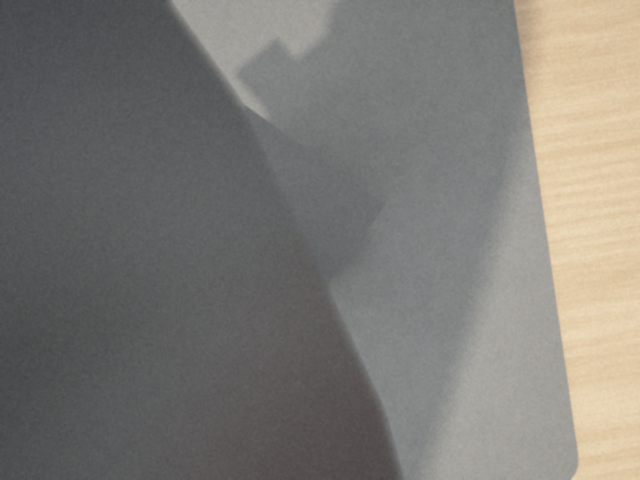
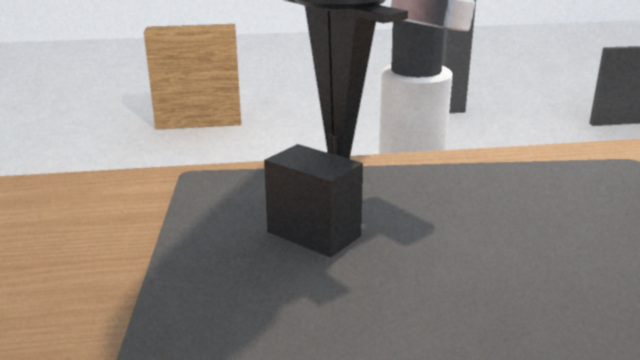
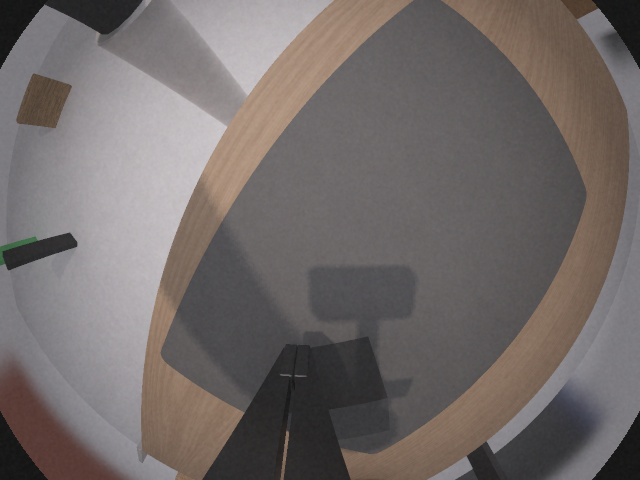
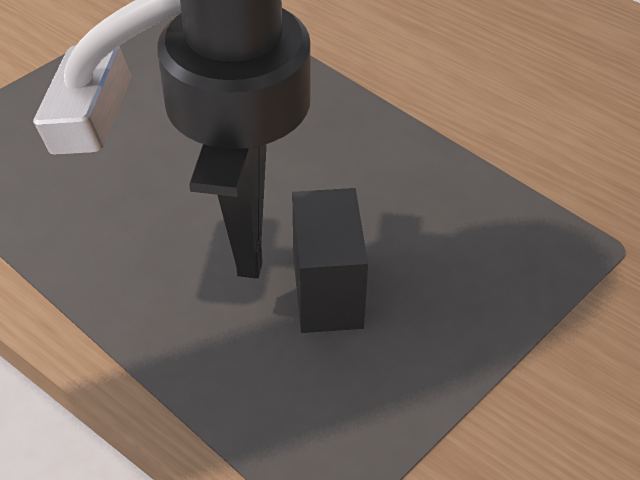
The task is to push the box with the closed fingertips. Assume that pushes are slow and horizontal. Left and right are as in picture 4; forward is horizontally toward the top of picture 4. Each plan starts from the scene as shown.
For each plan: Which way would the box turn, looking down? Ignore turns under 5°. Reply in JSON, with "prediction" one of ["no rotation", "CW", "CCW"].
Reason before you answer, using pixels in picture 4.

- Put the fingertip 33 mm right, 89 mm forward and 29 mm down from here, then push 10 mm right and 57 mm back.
Center of mass: (328, 260)
Path: (307, 195) to (322, 260)
The line of the push goes through the center of mass.
That leaves almost no lever to turn it.
Answer: {"prediction": "no rotation"}

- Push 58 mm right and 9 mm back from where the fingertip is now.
Center of mass: (328, 260)
Path: (249, 269) to (349, 281)
Looking along the push, its line passes 23 mm right of the center of mass.
Pushing on the right turns it counterclockwise.
Answer: {"prediction": "CCW"}
